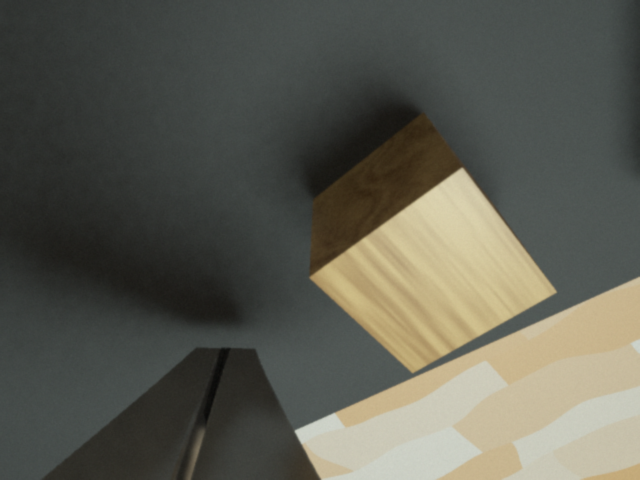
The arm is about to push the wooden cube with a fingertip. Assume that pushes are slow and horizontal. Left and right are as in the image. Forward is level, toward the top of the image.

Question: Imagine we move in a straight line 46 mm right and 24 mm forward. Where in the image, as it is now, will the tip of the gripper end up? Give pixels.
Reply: [397, 287]

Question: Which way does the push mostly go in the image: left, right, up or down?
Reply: right

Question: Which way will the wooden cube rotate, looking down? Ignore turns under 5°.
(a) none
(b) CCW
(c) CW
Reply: b

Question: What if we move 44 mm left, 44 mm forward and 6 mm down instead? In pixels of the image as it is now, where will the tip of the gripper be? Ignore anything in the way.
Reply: [32, 204]
